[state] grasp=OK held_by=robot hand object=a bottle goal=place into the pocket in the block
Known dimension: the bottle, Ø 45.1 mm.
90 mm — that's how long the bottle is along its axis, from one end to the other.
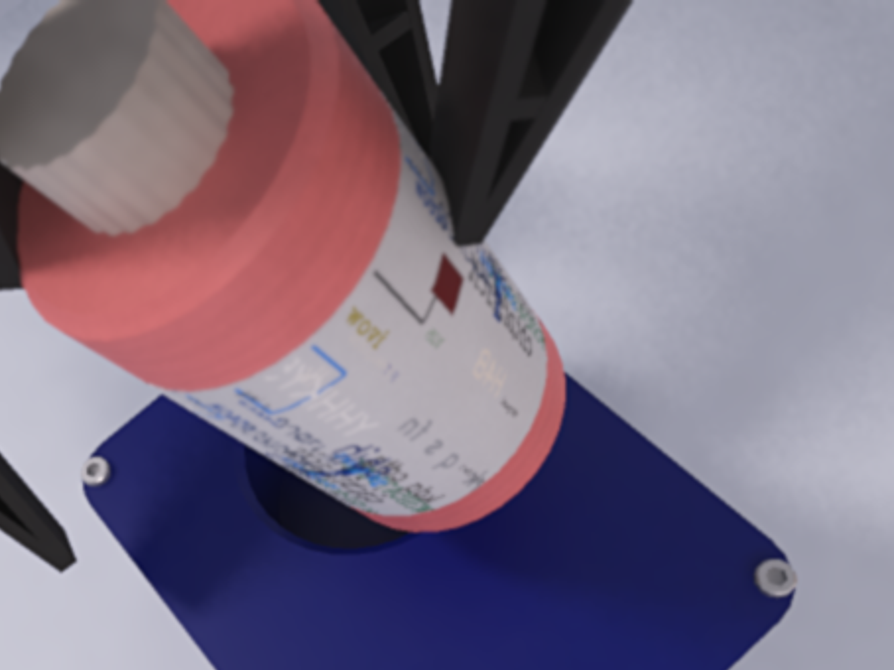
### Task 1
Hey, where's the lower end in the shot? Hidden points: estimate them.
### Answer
[440, 411]
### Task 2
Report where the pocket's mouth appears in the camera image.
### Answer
[352, 436]
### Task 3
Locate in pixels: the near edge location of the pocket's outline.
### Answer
[378, 541]
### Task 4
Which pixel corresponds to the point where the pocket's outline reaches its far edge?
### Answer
[329, 342]
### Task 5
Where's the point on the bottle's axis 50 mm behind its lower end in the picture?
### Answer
[289, 271]
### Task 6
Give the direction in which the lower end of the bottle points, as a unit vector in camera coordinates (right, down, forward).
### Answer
[0.54, 0.31, 0.78]
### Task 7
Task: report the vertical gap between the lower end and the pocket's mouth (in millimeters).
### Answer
24 mm
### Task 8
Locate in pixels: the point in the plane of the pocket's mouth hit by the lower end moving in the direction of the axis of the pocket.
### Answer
[449, 466]
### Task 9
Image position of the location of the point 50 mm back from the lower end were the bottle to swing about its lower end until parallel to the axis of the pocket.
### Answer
[412, 231]
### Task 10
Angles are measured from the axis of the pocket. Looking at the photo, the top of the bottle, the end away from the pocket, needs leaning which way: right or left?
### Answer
right
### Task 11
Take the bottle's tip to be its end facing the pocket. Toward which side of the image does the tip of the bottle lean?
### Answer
Right
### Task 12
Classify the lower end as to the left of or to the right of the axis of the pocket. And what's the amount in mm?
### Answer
right, 17 mm
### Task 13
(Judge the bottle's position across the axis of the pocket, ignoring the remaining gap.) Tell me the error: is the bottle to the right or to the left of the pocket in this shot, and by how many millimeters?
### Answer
To the right, 17 millimeters
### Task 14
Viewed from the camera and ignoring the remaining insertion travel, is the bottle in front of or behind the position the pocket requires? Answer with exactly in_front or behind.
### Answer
in_front
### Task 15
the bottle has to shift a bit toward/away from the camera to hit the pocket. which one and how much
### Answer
away, 12 mm
